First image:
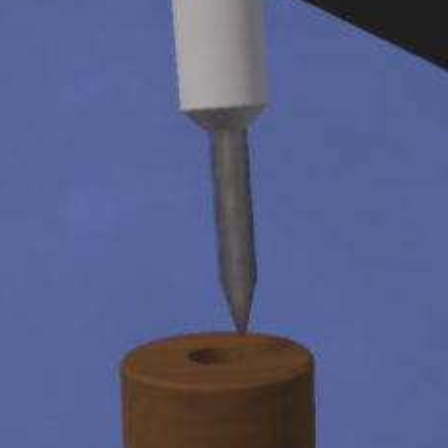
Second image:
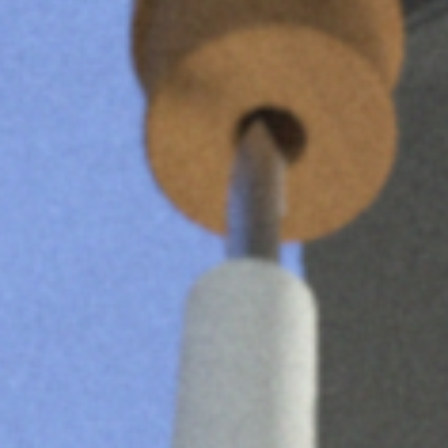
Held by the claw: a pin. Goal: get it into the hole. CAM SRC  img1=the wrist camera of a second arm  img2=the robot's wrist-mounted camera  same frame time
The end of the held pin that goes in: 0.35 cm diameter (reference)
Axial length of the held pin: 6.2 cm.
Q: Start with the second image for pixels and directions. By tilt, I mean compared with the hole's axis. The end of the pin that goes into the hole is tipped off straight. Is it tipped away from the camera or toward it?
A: toward

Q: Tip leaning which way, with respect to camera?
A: Toward the camera.

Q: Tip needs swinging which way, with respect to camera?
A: Away from the camera.

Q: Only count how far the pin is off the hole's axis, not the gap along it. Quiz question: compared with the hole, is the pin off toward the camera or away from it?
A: Toward it

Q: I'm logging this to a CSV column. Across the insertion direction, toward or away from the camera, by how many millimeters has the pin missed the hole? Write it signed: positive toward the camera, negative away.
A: 2.2

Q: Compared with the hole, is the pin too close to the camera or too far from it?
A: Too close

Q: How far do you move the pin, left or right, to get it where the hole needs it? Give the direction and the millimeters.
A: 0.6 mm right

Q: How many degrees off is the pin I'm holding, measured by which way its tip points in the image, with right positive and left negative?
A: 2°

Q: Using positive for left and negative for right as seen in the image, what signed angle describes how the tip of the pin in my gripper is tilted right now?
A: -2°
